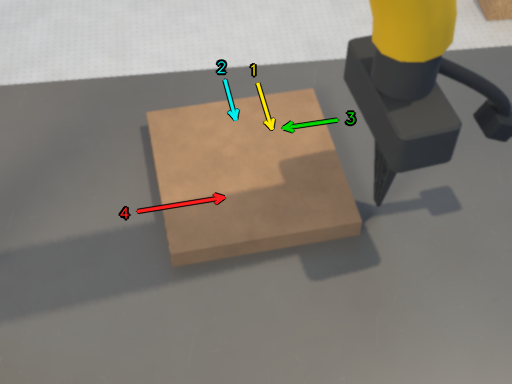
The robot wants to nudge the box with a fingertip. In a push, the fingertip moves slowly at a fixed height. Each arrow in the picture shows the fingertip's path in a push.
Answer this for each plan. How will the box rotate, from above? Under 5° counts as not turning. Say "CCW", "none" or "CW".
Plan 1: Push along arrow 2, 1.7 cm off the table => none
